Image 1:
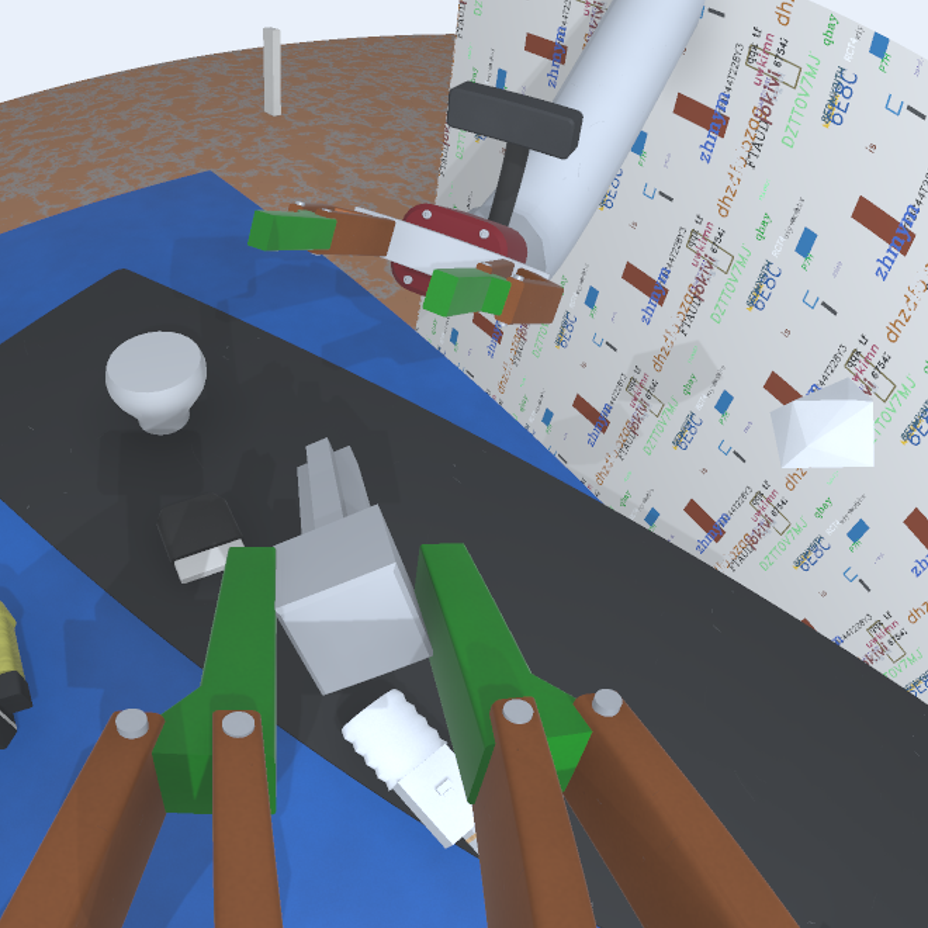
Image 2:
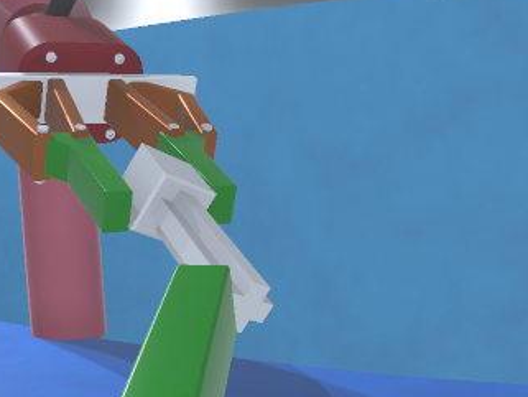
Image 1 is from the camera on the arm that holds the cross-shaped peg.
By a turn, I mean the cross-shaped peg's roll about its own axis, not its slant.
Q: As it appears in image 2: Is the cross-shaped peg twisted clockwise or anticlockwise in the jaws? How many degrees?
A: 24° clockwise
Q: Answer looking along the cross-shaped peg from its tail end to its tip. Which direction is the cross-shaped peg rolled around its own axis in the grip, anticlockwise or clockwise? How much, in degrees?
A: 24° anticlockwise
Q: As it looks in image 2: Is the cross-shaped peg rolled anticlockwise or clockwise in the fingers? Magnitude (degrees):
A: 24° clockwise
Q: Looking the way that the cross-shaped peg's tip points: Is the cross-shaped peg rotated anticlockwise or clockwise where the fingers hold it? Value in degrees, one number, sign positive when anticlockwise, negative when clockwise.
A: 24
